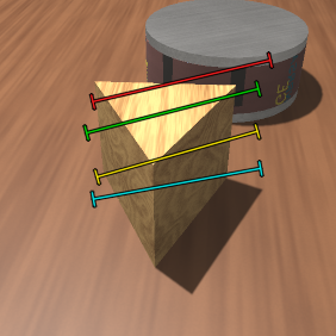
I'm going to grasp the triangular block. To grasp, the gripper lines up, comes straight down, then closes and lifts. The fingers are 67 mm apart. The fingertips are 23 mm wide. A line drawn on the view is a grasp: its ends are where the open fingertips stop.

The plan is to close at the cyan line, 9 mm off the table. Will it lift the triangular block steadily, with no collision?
Yes
